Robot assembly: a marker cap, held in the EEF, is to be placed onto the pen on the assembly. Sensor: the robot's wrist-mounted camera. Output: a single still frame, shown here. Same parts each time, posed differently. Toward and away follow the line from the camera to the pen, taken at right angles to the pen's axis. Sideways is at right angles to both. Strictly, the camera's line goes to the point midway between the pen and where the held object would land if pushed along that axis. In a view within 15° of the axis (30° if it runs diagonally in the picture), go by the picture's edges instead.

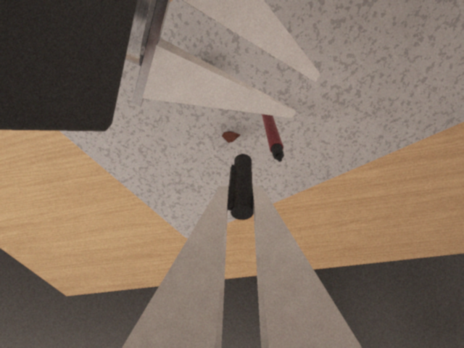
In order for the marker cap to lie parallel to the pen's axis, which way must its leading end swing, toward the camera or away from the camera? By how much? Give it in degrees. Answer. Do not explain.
away, 5 deg
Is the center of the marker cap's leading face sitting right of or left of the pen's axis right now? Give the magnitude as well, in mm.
left, 28.2 mm
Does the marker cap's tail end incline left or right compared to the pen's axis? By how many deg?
left, 2 deg
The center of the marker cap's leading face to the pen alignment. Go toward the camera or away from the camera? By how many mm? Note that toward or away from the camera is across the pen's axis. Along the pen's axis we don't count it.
away, 8.1 mm
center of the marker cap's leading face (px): (243, 160)
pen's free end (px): (280, 160)
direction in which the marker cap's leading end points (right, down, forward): [0.02, -0.66, 0.75]

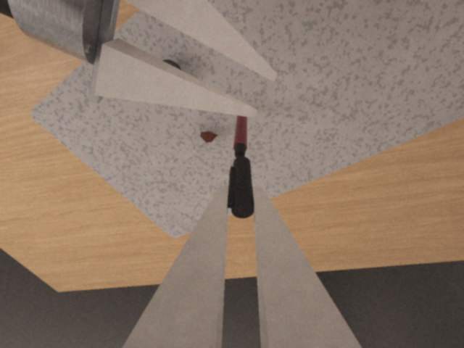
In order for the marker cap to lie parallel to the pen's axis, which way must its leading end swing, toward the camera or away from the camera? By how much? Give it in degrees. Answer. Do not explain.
away, 1 deg
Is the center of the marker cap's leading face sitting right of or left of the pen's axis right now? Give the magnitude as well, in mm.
right, 2.1 mm
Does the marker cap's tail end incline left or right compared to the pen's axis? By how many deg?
right, 2 deg
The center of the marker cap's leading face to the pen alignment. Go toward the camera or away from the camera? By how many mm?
0.0 mm
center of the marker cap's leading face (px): (241, 163)
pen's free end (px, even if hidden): (239, 159)
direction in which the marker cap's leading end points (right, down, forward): [0.00, -0.59, 0.81]

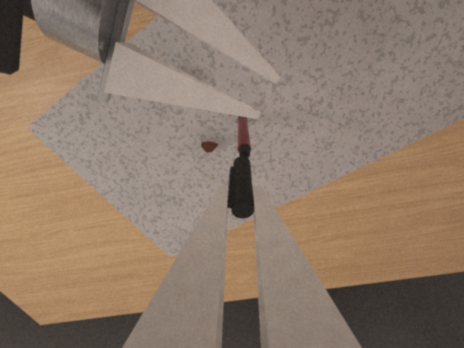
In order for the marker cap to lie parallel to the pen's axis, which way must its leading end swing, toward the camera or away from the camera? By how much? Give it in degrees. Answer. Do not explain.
away, 7 deg
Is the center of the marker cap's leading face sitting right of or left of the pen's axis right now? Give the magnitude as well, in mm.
left, 2.6 mm
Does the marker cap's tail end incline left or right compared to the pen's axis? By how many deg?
left, 1 deg
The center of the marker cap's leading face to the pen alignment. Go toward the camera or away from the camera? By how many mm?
toward, 0.9 mm
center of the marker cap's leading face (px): (241, 163)
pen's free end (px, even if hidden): (244, 158)
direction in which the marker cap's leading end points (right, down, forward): [0.00, -0.59, 0.81]

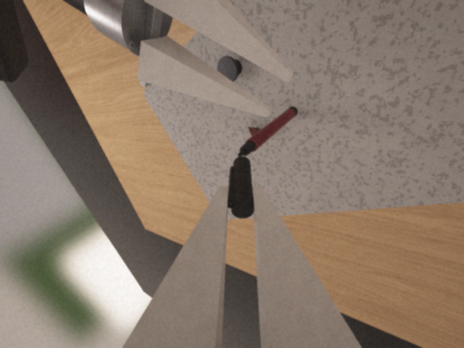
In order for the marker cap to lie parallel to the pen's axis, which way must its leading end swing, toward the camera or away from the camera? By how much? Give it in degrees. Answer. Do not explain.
toward, 22 deg
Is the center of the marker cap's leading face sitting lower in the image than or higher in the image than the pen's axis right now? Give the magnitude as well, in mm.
lower, 6.3 mm
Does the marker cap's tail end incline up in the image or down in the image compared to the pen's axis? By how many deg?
down, 24 deg
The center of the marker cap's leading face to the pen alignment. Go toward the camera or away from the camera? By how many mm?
away, 4.2 mm
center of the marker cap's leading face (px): (241, 163)
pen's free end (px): (239, 155)
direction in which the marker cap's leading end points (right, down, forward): [0.00, -0.59, 0.81]
